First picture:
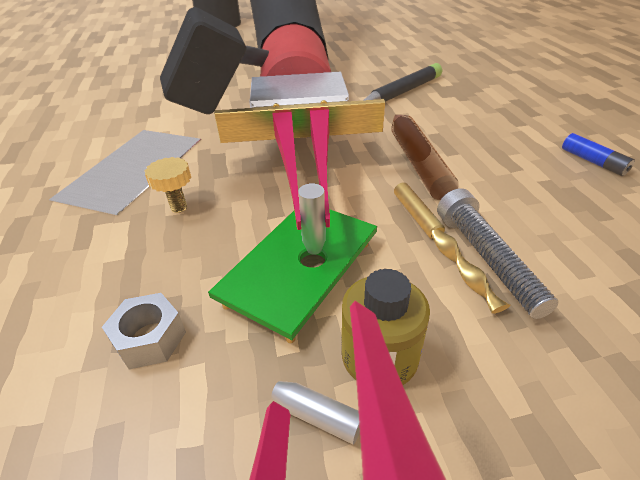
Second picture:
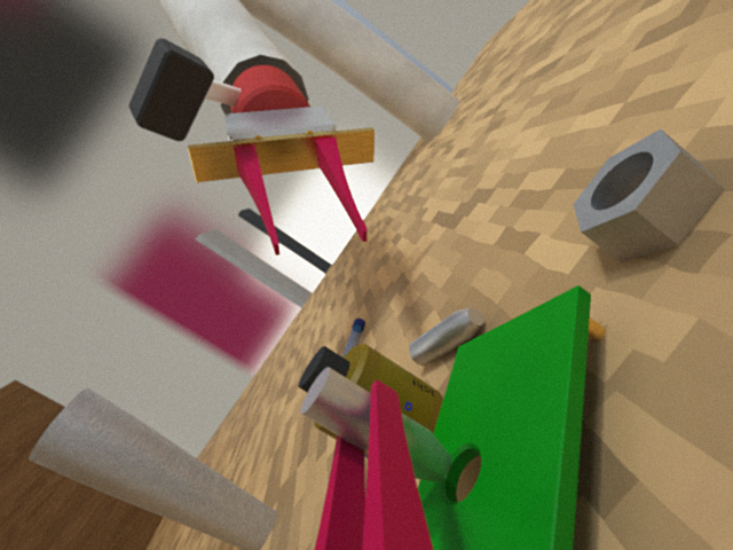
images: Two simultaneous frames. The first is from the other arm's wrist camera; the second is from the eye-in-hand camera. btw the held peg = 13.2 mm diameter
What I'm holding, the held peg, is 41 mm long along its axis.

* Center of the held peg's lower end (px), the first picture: (314, 249)
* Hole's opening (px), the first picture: (312, 257)
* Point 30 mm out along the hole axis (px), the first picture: (310, 216)
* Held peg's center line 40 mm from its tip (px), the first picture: (311, 192)
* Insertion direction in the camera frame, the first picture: [0.03, 0.74, 0.67]
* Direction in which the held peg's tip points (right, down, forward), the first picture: [0.03, 0.74, 0.67]
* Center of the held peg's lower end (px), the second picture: (441, 467)
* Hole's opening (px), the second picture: (459, 472)
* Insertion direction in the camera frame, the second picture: [0.81, 0.55, 0.17]
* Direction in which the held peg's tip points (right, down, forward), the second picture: [0.81, 0.55, 0.17]
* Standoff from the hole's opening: 5.5 mm
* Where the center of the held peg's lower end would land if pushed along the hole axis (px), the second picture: (457, 476)
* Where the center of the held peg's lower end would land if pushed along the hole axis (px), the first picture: (314, 256)

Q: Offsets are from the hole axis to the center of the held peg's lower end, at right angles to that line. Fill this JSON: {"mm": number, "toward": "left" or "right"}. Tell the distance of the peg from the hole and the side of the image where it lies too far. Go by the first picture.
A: {"mm": 1.2, "toward": "right"}

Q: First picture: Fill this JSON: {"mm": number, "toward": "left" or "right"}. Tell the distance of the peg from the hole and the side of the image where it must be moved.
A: {"mm": 1.2, "toward": "left"}

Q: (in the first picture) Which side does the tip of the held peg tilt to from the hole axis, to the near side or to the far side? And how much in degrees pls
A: 0°
